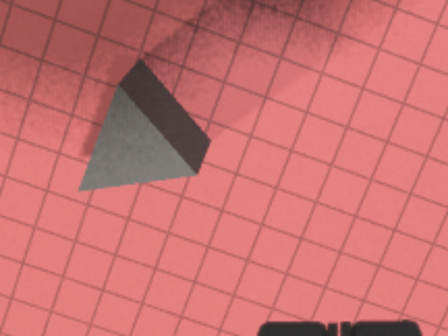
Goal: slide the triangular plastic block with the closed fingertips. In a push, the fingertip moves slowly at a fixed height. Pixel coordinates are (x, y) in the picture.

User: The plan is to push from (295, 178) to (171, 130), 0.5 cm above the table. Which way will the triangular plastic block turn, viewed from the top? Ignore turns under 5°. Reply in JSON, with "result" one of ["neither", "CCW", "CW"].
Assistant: {"result": "neither"}
